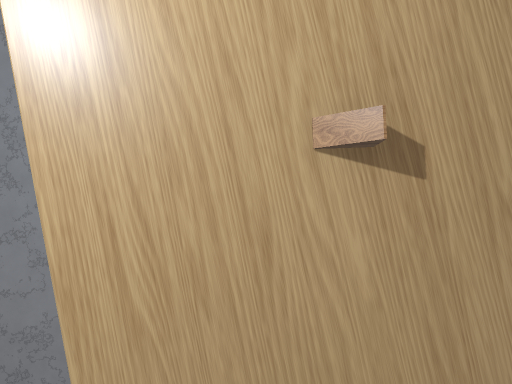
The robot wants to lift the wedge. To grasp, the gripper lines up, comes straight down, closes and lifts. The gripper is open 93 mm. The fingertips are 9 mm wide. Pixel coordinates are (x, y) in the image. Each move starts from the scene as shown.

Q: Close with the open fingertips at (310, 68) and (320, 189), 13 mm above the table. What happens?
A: A finger catches its edge, and pushes it aside.

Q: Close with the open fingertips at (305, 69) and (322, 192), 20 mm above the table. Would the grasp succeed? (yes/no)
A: no

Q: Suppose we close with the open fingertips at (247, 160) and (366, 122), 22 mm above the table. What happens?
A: A finger hits the wedge on the way in.
